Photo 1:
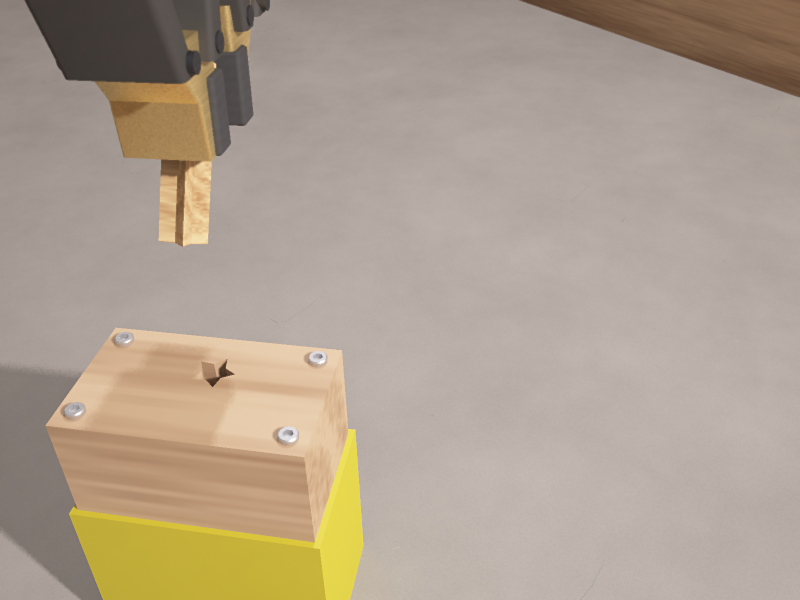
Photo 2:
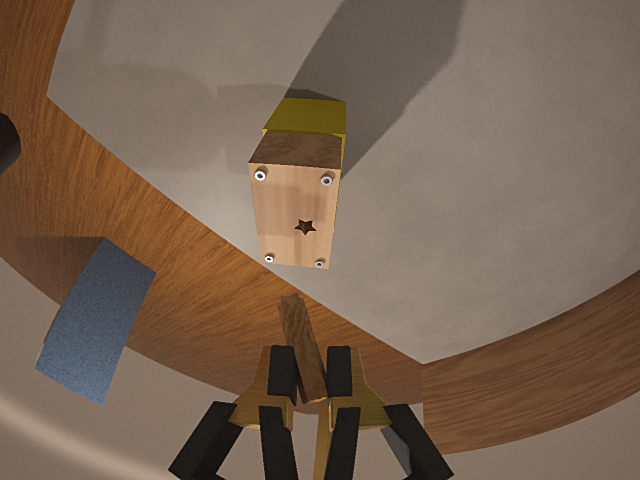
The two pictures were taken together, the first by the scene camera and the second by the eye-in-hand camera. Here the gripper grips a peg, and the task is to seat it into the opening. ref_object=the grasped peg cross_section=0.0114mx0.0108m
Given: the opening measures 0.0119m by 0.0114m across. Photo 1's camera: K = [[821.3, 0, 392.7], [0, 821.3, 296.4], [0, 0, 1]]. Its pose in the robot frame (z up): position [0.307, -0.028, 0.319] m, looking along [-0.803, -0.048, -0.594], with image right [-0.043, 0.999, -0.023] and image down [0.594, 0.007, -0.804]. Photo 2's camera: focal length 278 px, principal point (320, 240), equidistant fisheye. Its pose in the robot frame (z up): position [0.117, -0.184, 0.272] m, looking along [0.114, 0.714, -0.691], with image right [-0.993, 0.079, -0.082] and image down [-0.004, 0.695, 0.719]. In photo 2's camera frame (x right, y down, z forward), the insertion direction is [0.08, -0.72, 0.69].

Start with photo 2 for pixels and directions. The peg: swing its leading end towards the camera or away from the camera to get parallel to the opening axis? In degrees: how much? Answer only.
away, 2 deg
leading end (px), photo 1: (183, 241)
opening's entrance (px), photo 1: (213, 372)
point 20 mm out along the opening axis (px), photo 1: (201, 314)
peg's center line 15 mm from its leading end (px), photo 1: (185, 179)
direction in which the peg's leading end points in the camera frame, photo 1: [-0.11, 0.95, 0.28]
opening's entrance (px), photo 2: (305, 226)
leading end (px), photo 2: (289, 299)
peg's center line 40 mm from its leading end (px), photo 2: (316, 394)
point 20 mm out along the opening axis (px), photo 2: (300, 256)
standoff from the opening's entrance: 43 mm
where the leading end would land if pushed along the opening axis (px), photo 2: (302, 226)
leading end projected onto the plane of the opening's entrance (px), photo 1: (211, 375)
